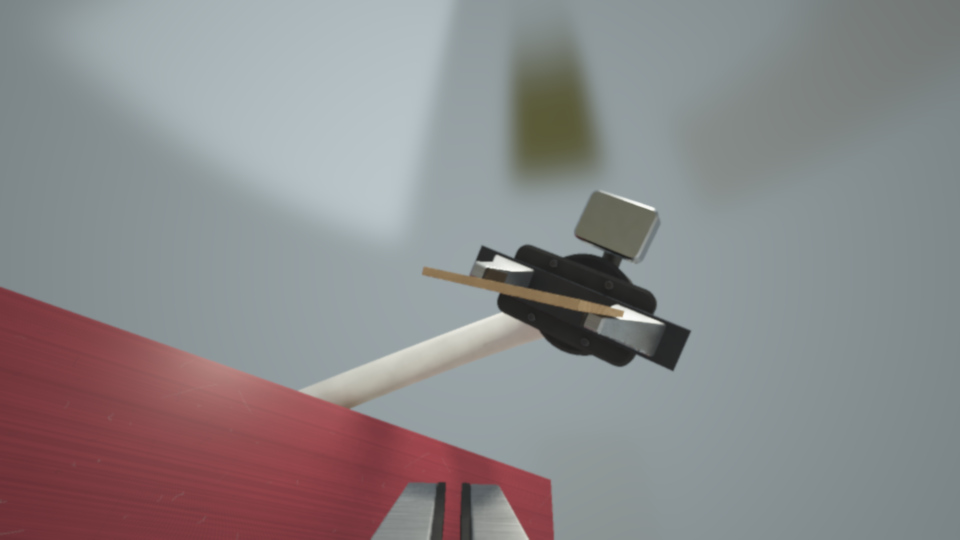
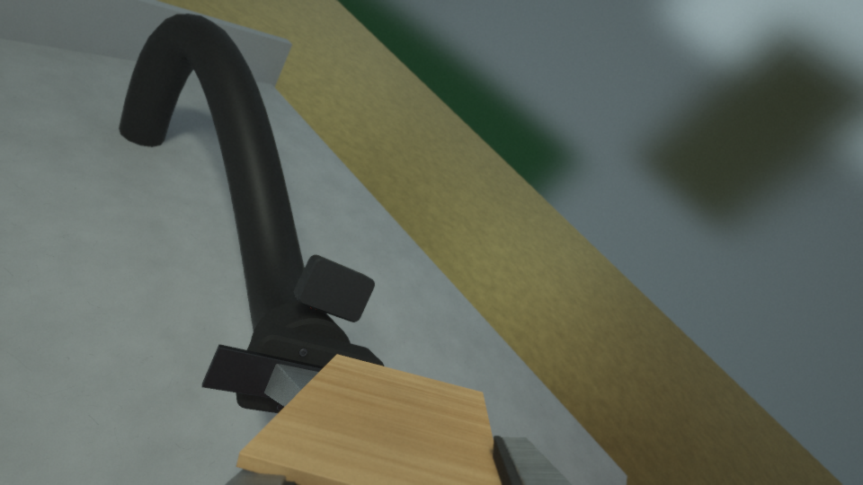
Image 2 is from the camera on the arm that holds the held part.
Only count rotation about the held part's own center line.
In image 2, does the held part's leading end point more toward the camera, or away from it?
Away

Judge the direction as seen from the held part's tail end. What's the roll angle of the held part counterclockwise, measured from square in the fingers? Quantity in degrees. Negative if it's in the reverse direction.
-11

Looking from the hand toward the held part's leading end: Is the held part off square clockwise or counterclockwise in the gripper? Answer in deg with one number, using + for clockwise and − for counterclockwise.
11

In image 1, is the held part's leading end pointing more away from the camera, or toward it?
Toward
